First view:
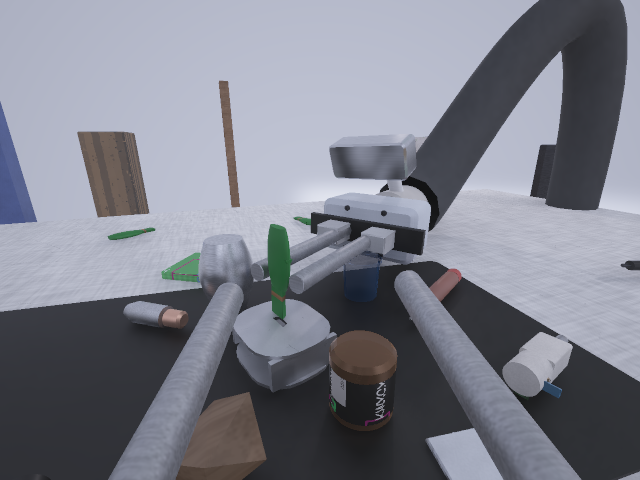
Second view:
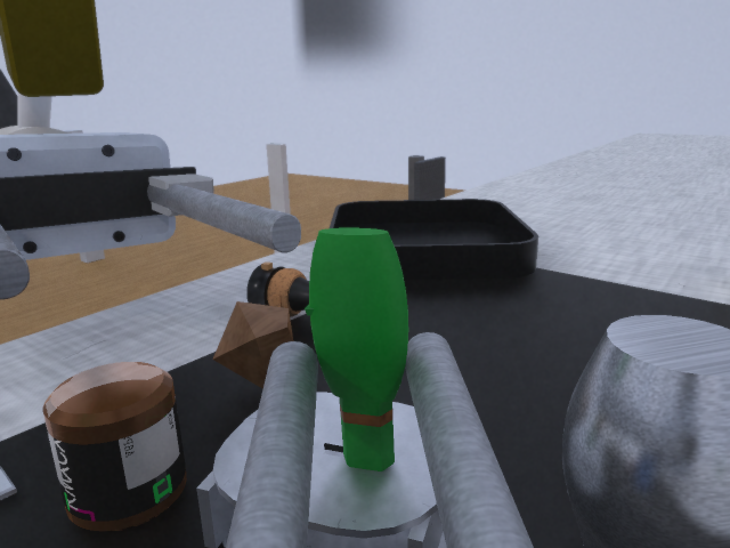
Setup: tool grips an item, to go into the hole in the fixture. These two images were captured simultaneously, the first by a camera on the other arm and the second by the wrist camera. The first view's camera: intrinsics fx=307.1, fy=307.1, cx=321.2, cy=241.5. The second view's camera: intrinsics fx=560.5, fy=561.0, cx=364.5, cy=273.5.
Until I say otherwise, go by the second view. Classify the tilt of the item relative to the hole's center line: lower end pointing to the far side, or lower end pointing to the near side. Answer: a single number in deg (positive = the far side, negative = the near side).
1
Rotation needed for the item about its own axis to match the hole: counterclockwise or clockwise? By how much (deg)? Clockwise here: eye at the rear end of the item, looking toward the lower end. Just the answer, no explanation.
Clockwise, 3°
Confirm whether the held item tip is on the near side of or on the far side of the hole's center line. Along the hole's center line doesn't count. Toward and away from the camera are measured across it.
Near side
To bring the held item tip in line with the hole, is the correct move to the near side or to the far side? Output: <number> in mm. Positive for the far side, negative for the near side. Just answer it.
5.0
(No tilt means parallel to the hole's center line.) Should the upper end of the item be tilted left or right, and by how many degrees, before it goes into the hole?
Right, 2 degrees
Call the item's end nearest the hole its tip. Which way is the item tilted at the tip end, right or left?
Right
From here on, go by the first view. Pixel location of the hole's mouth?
[280, 321]
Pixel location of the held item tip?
[279, 314]
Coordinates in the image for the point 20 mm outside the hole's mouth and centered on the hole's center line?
[278, 289]
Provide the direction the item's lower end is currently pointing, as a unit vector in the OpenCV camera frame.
[-0.02, 0.95, 0.31]
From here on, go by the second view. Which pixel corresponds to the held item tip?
[367, 464]
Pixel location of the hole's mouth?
[345, 452]
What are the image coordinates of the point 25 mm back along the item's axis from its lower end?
[361, 364]
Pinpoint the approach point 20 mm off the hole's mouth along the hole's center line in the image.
[342, 375]
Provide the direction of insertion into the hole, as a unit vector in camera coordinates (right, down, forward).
[0.02, 0.95, 0.32]
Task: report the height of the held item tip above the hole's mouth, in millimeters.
0.3 mm
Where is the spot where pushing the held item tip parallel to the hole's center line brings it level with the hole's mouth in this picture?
[367, 465]
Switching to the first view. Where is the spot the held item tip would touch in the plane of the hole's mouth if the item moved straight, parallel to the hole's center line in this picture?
[279, 314]
